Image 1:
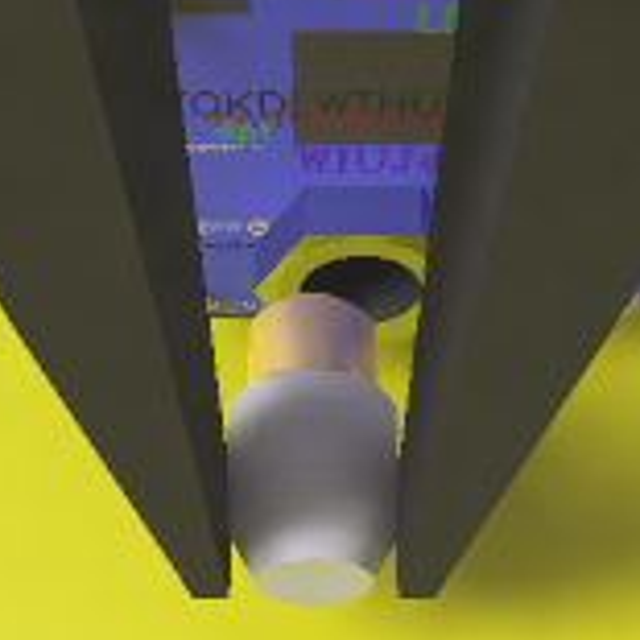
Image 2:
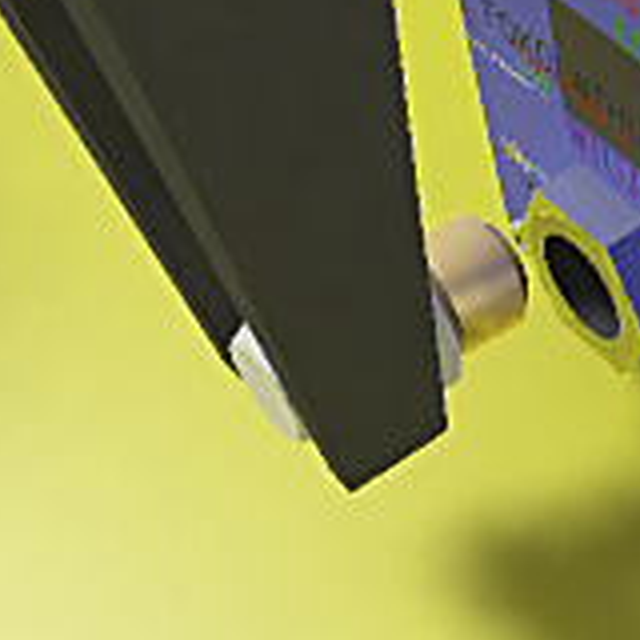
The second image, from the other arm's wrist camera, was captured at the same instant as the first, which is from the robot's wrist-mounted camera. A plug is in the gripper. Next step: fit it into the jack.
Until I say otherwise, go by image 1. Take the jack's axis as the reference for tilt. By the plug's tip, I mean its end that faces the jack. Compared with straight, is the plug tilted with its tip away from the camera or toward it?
It's tilted with its tip away from the camera.
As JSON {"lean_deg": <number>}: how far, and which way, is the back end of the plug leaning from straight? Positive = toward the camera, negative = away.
{"lean_deg": 4.9}
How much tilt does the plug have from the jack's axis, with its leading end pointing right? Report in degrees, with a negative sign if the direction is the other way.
-0.6
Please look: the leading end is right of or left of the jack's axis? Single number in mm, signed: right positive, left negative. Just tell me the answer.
-6.0
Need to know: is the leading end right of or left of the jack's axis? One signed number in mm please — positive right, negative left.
-6.0
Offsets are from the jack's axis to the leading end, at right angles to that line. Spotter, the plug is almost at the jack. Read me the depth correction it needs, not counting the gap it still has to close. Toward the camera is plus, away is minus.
-5.2 mm
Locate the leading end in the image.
(312, 320)
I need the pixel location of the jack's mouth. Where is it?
(360, 292)
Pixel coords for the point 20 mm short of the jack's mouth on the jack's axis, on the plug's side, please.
(362, 434)
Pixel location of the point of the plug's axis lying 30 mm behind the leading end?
(314, 542)
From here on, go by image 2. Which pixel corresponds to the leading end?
(502, 261)
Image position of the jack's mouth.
(581, 287)
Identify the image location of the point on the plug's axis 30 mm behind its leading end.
(301, 373)
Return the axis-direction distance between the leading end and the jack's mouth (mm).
7.3 mm
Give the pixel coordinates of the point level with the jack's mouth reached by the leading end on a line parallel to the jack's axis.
(546, 233)
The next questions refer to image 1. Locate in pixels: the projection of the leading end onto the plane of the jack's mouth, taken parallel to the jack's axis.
(312, 268)
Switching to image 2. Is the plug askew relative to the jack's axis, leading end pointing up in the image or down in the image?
down
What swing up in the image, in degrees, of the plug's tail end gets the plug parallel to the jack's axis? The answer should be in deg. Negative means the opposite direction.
-2.9
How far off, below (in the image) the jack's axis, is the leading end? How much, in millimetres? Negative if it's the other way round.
-7.9
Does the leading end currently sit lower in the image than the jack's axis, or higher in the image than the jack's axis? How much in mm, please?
higher, 7.9 mm
